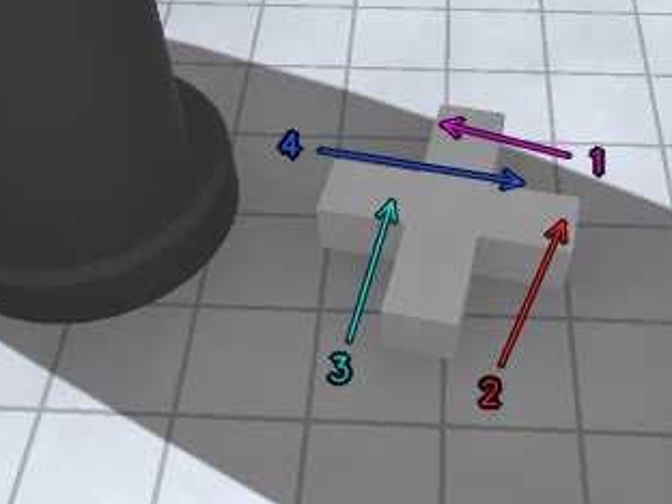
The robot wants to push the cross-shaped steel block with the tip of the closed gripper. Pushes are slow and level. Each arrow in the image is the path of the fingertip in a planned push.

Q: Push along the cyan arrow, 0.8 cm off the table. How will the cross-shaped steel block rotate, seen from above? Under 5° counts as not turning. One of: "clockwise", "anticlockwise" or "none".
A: clockwise
